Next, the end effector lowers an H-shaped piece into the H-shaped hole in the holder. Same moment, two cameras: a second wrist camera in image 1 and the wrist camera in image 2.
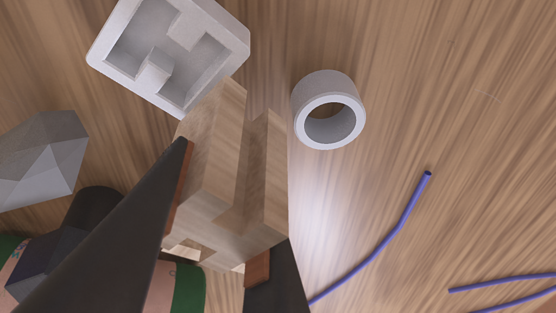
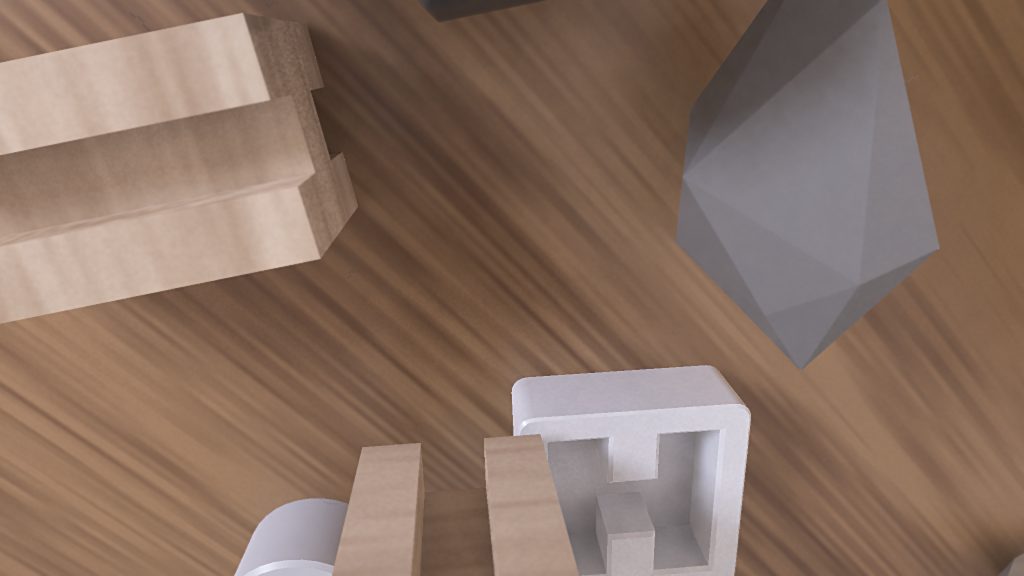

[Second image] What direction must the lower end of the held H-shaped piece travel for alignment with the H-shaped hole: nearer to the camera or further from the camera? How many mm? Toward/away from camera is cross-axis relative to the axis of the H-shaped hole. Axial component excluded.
further, 7.6 mm

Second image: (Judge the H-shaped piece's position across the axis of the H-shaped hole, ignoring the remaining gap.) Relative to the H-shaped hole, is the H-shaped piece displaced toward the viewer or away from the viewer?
Toward the viewer

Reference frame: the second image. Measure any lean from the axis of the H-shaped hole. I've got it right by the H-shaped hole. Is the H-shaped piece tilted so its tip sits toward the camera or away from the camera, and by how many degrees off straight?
Tip away from the camera, 3°

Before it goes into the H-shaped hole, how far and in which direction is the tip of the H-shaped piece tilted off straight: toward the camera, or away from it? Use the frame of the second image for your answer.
3° away from the camera

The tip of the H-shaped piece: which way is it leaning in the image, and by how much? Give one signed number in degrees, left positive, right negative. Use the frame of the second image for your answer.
2°

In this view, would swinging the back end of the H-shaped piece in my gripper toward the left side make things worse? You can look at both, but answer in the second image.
No

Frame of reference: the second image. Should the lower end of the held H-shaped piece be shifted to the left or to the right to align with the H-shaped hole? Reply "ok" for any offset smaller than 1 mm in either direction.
right

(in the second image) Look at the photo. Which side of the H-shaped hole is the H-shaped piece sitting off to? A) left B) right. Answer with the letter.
A
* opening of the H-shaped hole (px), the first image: [168, 56]
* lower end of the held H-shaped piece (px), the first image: [232, 122]
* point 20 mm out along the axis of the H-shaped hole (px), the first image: [154, 94]
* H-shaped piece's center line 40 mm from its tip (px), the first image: [216, 222]
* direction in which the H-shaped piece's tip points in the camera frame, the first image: [0.01, -0.69, 0.72]
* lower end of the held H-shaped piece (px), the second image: [457, 515]
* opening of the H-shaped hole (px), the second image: [633, 509]
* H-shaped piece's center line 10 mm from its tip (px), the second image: [458, 563]
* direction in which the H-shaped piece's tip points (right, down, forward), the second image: [-0.10, -0.30, 0.95]
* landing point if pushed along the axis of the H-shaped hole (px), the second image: [457, 499]
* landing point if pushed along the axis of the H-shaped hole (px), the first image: [233, 115]
